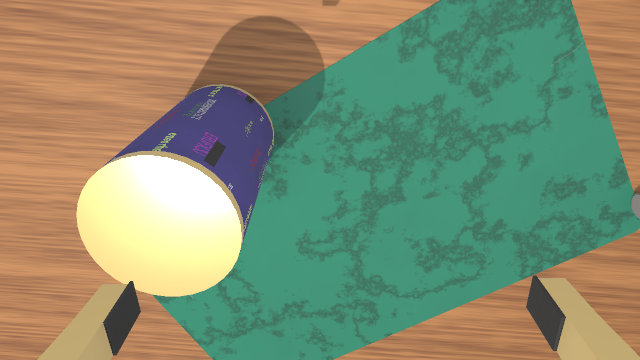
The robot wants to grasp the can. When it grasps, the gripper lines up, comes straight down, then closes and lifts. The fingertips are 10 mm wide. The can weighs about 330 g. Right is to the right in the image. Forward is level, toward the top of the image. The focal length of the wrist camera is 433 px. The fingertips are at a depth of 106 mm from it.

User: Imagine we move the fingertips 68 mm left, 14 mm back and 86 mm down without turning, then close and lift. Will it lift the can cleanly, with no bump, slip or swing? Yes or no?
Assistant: Yes

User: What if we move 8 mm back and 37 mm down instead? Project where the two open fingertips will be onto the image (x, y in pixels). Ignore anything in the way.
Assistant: (184, 240) and (475, 236)
